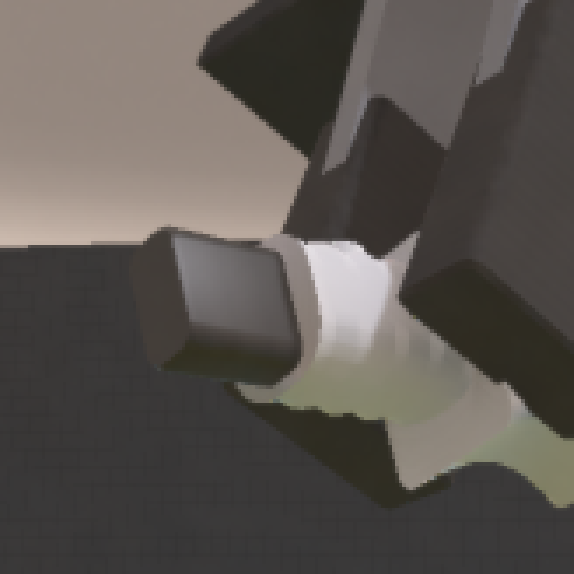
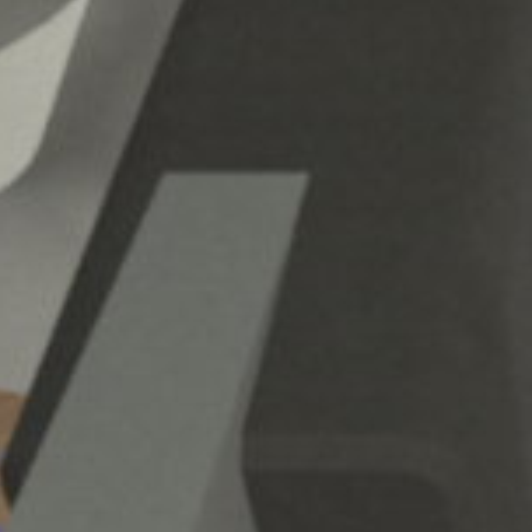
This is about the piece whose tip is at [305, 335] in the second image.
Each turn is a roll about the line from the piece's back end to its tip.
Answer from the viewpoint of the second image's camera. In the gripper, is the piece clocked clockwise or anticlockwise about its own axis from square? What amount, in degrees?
clockwise, 10 degrees
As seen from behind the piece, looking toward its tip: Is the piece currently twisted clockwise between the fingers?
yes
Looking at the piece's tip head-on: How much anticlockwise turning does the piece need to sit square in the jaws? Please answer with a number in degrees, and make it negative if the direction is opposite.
-10
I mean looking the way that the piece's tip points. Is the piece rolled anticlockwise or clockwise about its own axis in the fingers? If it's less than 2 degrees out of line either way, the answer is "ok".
clockwise
